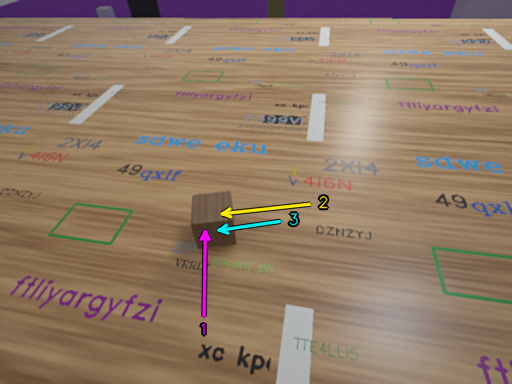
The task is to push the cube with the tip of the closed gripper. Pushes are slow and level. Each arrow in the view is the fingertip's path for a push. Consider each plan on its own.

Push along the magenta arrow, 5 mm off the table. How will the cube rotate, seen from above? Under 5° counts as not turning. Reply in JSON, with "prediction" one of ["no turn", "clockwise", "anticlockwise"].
{"prediction": "clockwise"}

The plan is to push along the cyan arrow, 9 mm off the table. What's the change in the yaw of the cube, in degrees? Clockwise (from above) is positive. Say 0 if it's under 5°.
28

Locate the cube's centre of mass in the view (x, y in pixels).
[214, 219]
